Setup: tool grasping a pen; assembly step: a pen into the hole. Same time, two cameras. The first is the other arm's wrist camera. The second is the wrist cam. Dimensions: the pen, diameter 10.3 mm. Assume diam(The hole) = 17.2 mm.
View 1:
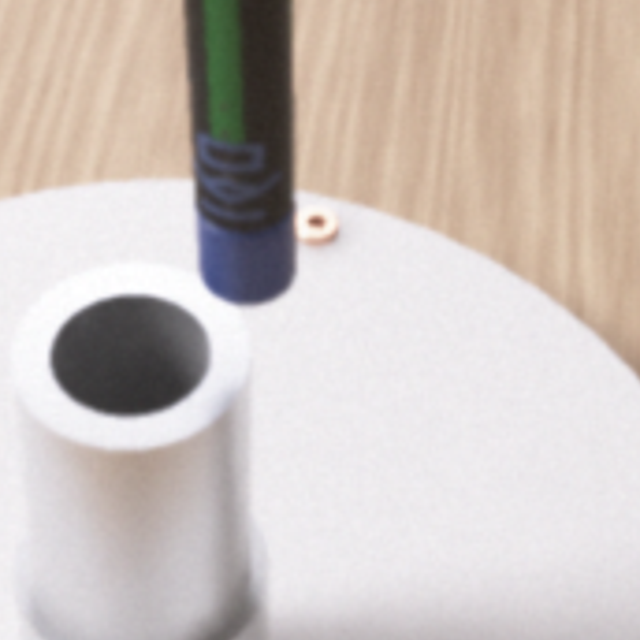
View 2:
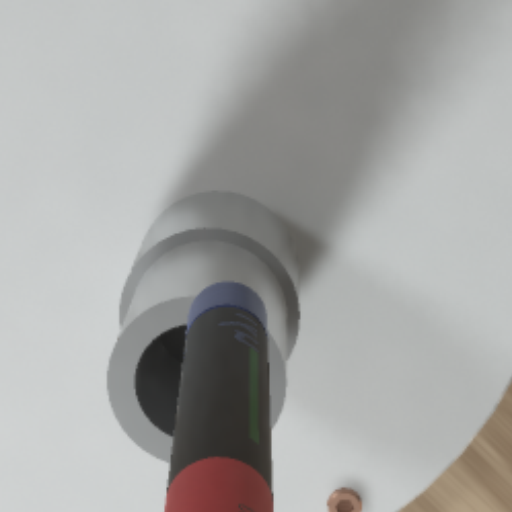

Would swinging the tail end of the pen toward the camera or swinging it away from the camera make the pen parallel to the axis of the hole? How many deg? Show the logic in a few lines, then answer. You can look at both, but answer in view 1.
Leading end at (248, 274)
30 mm back along its center line: (240, 68)
If it were straight, that would be at (246, 59)
The difference has a component of 9.4 px toward the camera
At about 7.09 px/mm, that's 9.4 / 7.09 = 1.3 mm
Its tail end leans asin(1.3 / 30) = 2° that way, so its leading end points away from the camera
Final answer: 2 degrees away
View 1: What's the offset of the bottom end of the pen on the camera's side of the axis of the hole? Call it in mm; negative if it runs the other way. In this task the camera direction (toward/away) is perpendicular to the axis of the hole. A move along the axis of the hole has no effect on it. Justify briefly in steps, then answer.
View 1: leading end at (248, 274), hole at (130, 353)
View 2: leading end at (227, 317), hole at (196, 383)
Let g be the gap along the axis, d the offset away from view 1's camera, and s the offset to the right in view 1
s ≈ 12.4 mm
In view 1 it looks 7.3 mm out along the axis: 0.66 g + 0.75 d - 0.03 s = 7.3
In view 2 it looks 2.4 mm across the axis (right is positive): -0.92 d + 0.39 s = 2.4
Solving: g = 8.6 mm, d = 2.6 mm
Final answer: -2.6
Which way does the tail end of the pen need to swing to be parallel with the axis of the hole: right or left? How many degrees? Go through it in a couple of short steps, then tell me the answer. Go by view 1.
Leading end at (248, 274)
30 mm back along its center line: (240, 68)
If it were straight, that would be at (246, 59)
The difference has a component of 6.8 px left
At about 10.47 px/mm, that's 6.8 / 10.47 = 0.6 mm
Its tail end leans asin(0.6 / 30) = 1° that way, so its leading end points right
Final answer: 1 degree right
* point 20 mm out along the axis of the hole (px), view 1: (123, 219)
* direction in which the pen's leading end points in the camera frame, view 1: [0.03, 0.75, 0.66]
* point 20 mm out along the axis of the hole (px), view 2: (187, 430)
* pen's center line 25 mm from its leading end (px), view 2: (225, 381)
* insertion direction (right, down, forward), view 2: [0.05, -0.36, 0.93]
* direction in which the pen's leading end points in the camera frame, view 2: [0.03, -0.40, 0.92]
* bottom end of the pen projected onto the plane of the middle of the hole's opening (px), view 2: (230, 301)
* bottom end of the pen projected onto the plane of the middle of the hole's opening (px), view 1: (248, 330)
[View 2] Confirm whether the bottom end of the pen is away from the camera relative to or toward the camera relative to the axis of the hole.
toward
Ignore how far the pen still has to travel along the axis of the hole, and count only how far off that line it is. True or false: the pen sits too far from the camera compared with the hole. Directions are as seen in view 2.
False
